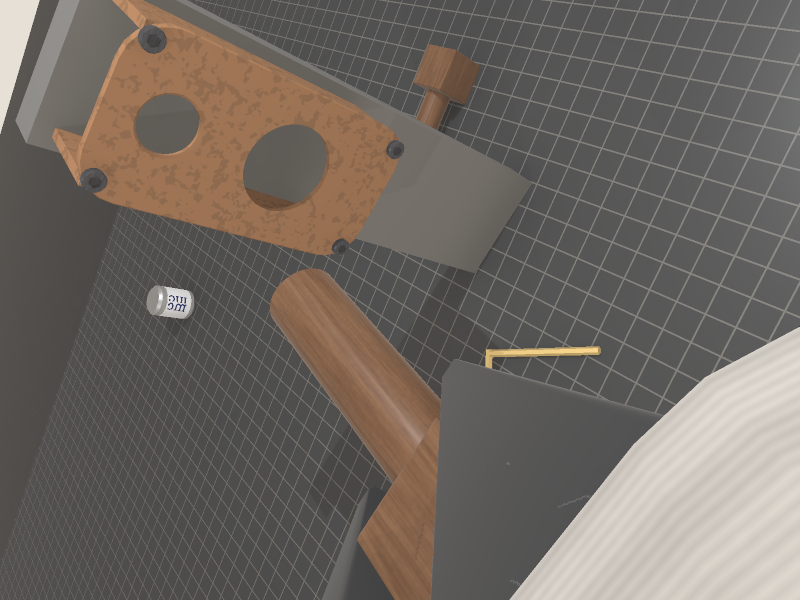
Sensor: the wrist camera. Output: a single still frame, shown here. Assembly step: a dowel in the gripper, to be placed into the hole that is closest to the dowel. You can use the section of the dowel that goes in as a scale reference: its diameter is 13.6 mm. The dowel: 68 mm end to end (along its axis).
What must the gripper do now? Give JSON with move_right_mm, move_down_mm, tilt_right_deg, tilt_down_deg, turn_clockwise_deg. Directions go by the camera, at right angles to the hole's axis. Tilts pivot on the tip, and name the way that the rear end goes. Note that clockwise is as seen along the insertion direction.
{"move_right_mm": 1.0, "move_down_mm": -1.1, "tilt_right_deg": 1, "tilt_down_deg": 1, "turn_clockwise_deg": 0}

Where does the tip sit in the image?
[303, 299]

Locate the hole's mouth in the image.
[169, 126]

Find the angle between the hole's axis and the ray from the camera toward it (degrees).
28.7 deg

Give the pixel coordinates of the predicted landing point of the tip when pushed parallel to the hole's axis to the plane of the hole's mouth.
[167, 131]

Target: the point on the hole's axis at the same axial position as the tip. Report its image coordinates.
[307, 292]
